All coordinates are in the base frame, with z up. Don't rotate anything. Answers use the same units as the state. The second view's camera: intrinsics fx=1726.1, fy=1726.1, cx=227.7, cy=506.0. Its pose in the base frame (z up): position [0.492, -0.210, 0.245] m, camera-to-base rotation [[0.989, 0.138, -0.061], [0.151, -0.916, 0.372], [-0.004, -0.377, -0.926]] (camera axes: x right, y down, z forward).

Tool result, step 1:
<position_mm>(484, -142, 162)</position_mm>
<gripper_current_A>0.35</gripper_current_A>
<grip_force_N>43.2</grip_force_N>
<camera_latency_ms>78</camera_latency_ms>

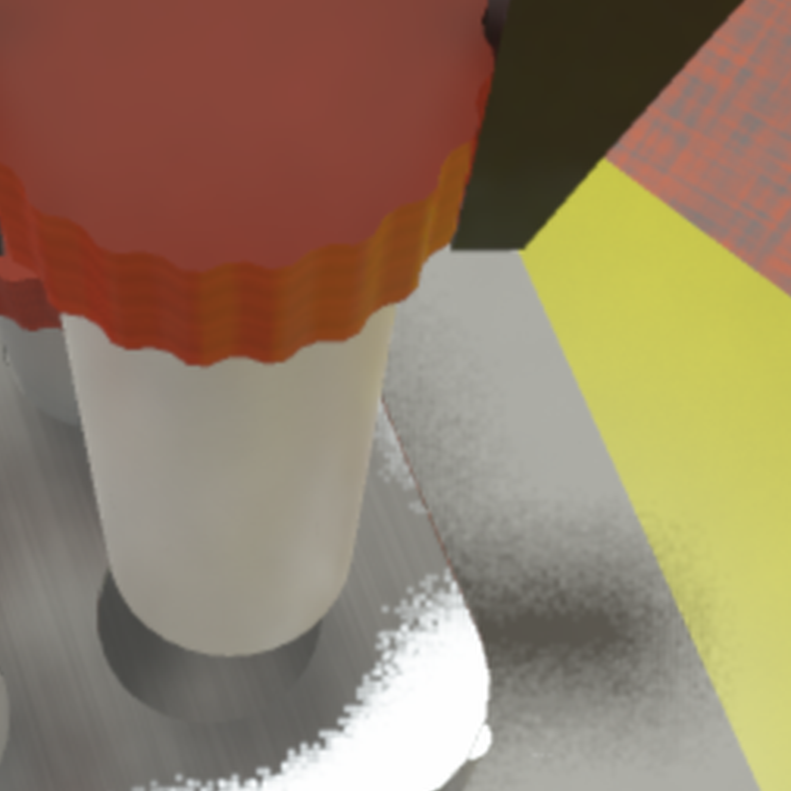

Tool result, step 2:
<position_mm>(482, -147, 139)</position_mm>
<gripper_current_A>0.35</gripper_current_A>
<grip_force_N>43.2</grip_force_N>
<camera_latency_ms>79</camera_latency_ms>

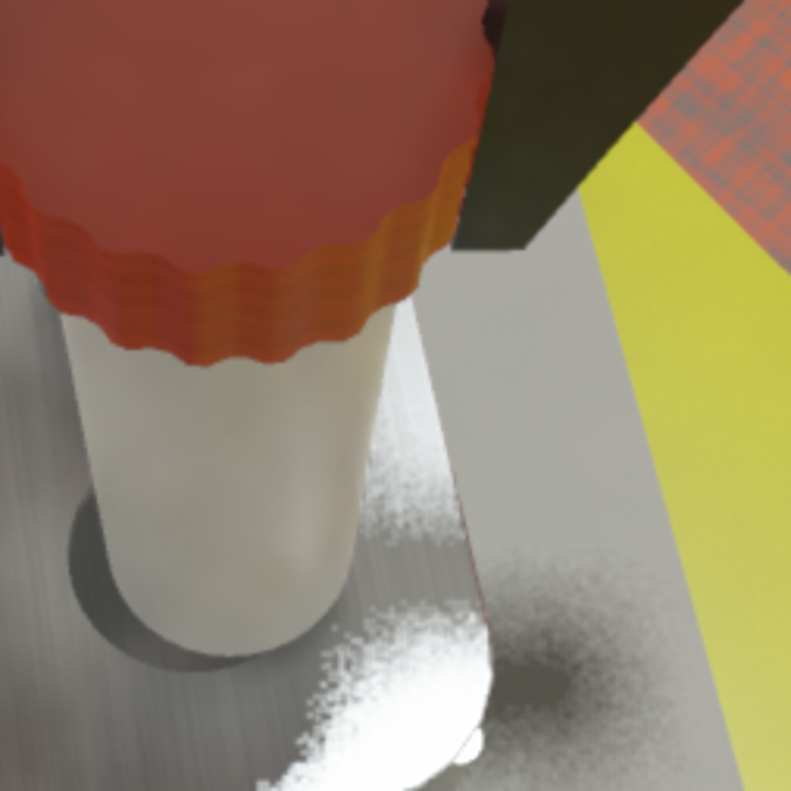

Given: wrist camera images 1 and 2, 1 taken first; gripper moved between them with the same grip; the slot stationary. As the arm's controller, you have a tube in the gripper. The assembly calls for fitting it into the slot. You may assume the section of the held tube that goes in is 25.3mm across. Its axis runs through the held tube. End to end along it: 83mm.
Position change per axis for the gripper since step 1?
(-2, -5, -23)
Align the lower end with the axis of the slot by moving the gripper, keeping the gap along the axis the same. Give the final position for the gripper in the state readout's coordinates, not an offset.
(478, -148, 139)
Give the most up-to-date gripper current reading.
0.35 A
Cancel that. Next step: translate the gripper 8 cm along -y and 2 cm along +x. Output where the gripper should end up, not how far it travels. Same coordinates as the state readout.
(502, -227, 139)
